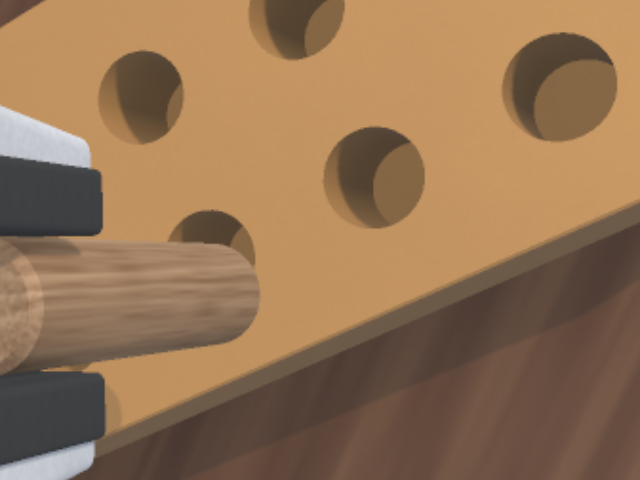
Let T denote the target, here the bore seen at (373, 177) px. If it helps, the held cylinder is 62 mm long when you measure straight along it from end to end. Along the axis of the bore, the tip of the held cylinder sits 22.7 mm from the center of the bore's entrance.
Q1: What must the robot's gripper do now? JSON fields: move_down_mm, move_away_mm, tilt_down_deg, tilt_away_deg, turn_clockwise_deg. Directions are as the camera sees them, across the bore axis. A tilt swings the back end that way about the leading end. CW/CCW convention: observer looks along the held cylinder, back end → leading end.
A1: {"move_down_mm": -17.5, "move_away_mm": -14.3, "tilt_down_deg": 0, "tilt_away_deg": 0, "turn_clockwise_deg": 0}
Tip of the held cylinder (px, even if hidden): (214, 294)
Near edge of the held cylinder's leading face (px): (255, 297)
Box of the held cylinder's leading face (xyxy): [175, 251, 255, 336]
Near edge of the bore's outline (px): (424, 179)
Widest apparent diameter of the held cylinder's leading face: 86 px
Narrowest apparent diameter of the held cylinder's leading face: 80 px
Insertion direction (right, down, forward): [0.48, 0.01, 0.88]
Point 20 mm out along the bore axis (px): (332, 169)
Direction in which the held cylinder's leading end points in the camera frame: [0.48, 0.01, 0.88]
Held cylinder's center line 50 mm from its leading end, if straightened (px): (35, 303)
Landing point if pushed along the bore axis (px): (270, 291)
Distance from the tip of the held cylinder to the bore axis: 23 mm
